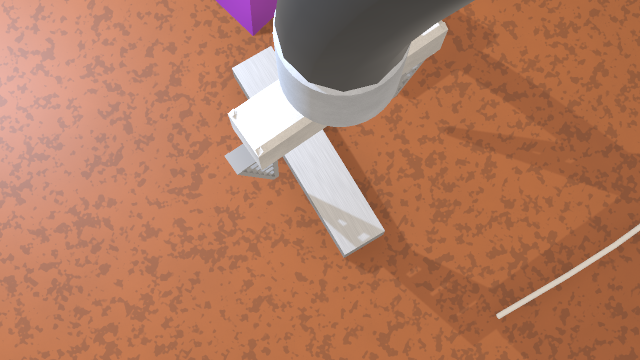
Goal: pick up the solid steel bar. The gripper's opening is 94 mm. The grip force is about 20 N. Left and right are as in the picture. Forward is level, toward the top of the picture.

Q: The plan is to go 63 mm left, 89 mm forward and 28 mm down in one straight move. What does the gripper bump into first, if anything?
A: Nothing
